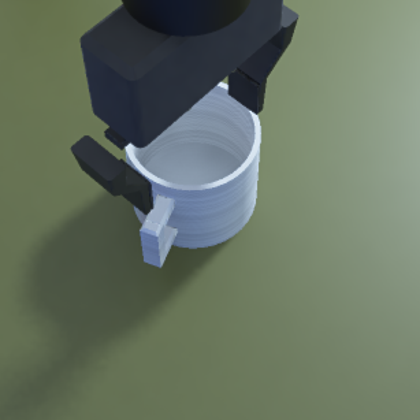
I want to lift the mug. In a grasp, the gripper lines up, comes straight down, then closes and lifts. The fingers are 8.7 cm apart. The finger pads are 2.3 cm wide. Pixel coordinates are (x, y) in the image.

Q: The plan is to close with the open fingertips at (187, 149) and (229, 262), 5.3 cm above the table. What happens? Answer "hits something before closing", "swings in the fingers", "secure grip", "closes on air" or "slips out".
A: secure grip
